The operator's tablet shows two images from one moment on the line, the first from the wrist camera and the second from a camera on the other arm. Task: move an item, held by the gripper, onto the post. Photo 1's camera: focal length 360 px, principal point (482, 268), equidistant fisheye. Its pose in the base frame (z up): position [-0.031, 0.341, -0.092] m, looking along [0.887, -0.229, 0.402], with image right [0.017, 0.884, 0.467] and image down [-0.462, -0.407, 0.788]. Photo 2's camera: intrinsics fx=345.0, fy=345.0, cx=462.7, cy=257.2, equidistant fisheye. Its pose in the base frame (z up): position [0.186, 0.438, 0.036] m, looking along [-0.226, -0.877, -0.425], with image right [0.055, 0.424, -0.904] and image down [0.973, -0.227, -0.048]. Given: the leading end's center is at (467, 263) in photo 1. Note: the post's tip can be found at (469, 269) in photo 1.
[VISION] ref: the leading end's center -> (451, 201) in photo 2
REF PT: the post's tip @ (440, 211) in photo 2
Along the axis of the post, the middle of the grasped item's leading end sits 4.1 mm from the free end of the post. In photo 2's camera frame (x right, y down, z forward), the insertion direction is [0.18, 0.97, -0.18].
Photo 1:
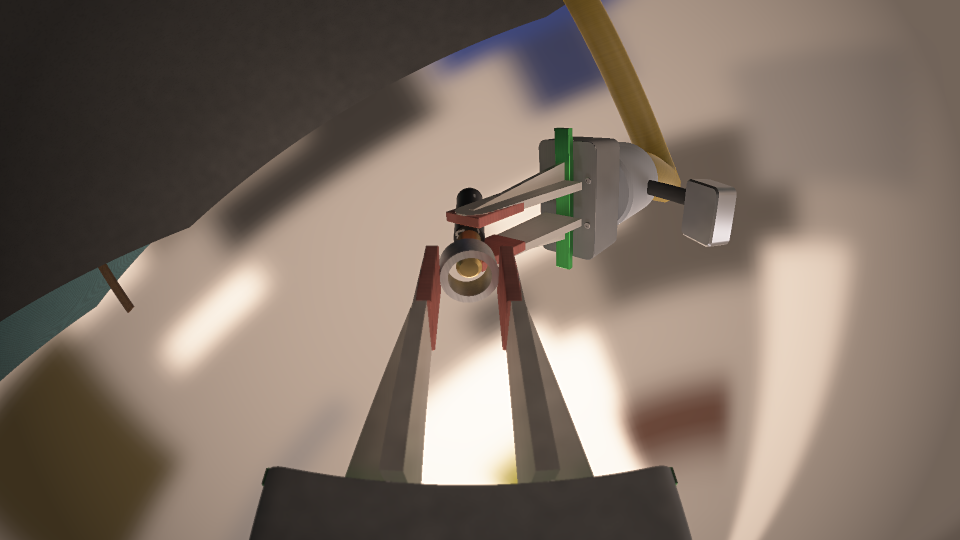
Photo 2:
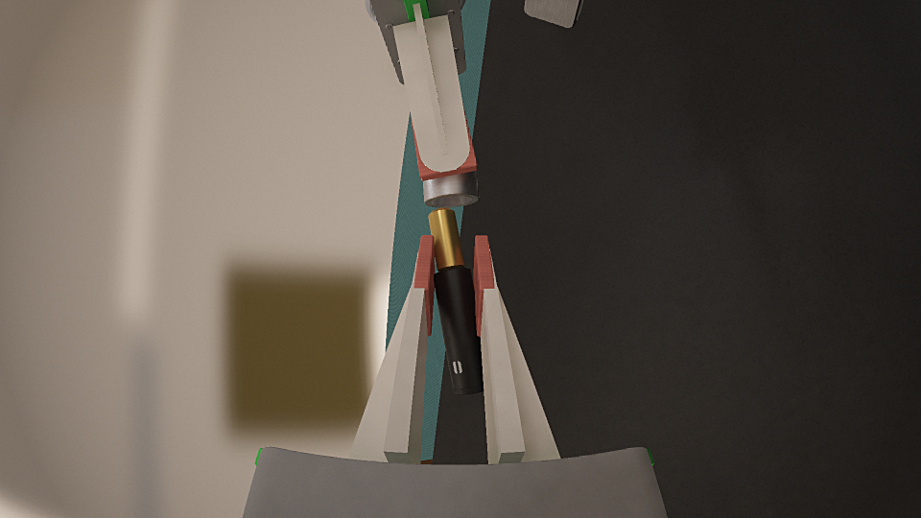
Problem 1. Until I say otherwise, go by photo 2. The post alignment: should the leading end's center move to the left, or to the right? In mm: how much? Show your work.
Leading end at (451, 201), post at (440, 211)
Gap along the axis ≈ 4.1 mm
Pushed straight on, it lands at (453, 209)
Its miss has a component of 12.4 px to the right
Scale that way ≈ 2.07 px/mm
Offset = 12.4 / 2.07 = 6.0 mm
So: 6.0 mm left

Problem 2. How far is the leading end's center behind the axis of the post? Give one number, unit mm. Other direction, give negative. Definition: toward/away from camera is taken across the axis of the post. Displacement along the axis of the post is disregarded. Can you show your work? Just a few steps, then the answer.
Photo 2: leading end at (451, 201), post at (440, 211)
Photo 1: leading end at (467, 263), post at (469, 269)
Let g be the gap along the axis, d the offset away from photo 2's camera, and s the offset to the right in photo 2
s ≈ 6.0 mm
In photo 2 it looks 3.8 mm out along the axis: 0.95 g - 0.32 d + 0.01 s = 3.8
In photo 1 it looks -0.8 mm across the axis (right is positive): -1.0 d - 0.06 s = -0.8
Solving: g = 4.1 mm, d = 0.4 mm
So: 0.4

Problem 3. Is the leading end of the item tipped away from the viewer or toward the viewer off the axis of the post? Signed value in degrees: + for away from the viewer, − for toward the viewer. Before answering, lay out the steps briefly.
Leading end at (451, 201)
10 mm back along its center line: (450, 181)
If it were straight, that would be at (448, 182)
The difference has a component of 0.9 px toward the viewer
At about 0.79 px/mm, that's 0.9 / 0.79 = 1.1 mm
Its rear end leans asin(1.1 / 10) = 6° that way, so its leading end points away from the viewer
So: 6

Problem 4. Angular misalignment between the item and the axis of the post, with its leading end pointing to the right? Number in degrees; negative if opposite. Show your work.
Leading end at (451, 201)
10 mm back along its center line: (450, 181)
If it were straight, that would be at (448, 182)
The difference has a component of 1.8 px to the right
At about 2.02 px/mm, that's 1.8 / 2.02 = 0.9 mm
Its rear end leans asin(0.9 / 10) = 5° that way, so its leading end points to the left
So: -5
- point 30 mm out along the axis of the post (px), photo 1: (468, 309)
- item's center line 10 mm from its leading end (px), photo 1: (469, 274)
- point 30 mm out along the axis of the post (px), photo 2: (431, 156)
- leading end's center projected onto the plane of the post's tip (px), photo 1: (467, 259)
